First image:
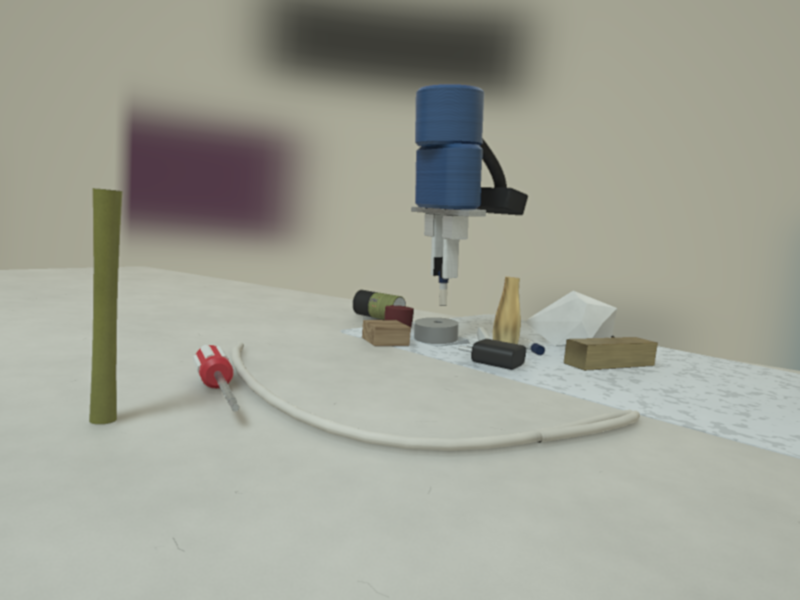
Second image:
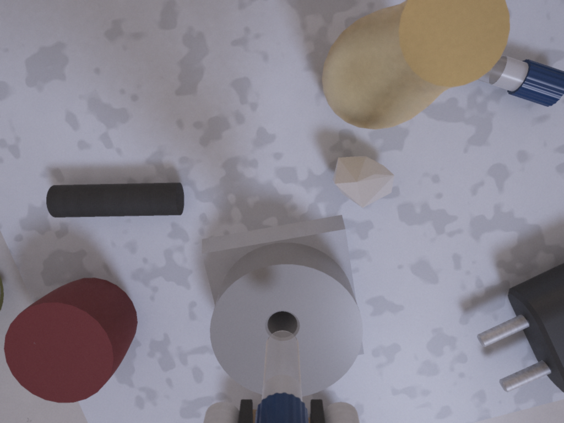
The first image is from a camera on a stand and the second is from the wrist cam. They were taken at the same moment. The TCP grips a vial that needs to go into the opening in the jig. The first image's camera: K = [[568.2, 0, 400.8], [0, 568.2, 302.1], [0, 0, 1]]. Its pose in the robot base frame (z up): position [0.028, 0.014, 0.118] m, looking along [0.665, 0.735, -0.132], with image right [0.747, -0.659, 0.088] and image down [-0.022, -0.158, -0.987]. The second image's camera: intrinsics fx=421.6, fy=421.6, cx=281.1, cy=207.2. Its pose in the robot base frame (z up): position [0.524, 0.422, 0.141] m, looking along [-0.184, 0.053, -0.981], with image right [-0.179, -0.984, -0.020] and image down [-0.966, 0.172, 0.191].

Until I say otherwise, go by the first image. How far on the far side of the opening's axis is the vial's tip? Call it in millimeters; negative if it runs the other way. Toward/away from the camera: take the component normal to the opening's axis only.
+3.2
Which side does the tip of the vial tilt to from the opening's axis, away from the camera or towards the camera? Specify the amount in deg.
0°
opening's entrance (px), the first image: x=438, y=321
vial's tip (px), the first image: x=442, y=305
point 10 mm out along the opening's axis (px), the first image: x=438, y=312
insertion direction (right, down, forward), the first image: [-0.02, 0.98, 0.20]
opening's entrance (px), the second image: x=282, y=325
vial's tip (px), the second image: x=282, y=343
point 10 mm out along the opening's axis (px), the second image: x=282, y=345
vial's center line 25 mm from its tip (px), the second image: x=281, y=414
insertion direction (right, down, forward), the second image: [0.00, -0.28, 0.96]
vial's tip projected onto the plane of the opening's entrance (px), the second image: x=282, y=309
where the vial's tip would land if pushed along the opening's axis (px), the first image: x=442, y=321
